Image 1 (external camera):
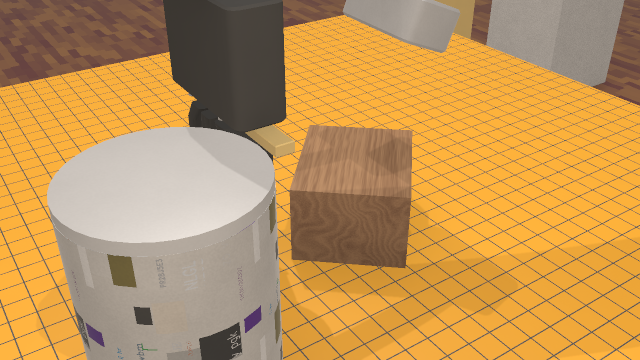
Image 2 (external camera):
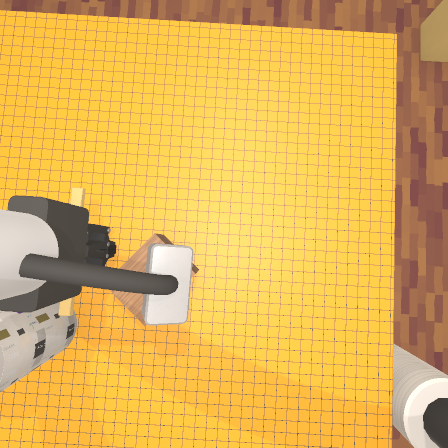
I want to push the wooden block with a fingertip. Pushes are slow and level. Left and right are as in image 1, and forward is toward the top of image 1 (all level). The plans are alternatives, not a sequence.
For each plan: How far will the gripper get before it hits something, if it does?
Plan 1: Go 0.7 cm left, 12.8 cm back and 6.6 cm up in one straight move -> About 5.1 cm
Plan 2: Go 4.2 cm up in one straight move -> All the way
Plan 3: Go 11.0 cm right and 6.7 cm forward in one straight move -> About 1.2 cm
